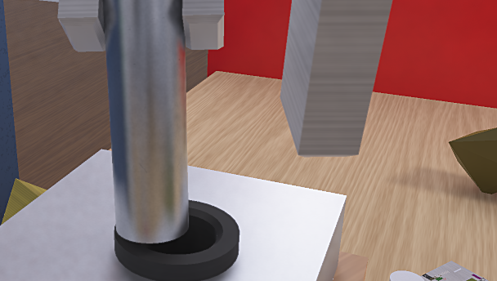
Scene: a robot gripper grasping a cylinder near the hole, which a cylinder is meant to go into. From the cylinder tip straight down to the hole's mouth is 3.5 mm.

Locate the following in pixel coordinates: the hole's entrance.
(176, 228)
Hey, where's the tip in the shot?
(152, 226)
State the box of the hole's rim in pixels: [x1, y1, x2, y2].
[136, 209, 217, 251]
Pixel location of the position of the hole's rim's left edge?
(136, 228)
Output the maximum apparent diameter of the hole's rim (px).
81
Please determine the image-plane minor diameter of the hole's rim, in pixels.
42
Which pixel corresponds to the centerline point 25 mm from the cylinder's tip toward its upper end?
(149, 155)
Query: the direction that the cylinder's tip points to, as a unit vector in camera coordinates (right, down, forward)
[0.03, 0.95, 0.30]
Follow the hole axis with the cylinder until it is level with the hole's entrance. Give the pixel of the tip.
(152, 235)
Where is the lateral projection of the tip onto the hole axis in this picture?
(176, 219)
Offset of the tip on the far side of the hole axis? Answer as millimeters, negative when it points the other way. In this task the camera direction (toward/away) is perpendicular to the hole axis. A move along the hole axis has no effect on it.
-4
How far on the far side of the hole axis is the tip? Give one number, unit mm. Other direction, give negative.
-4
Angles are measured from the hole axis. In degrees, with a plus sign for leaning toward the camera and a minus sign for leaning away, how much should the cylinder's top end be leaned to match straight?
+5°
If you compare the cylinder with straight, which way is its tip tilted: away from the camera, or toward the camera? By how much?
Toward the camera, 5 degrees
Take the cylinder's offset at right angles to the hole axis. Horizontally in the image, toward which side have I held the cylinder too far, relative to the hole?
The left.
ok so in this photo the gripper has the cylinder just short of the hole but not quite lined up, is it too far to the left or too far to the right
too far to the left
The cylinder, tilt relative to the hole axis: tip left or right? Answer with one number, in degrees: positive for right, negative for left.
2
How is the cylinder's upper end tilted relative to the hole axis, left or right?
Left
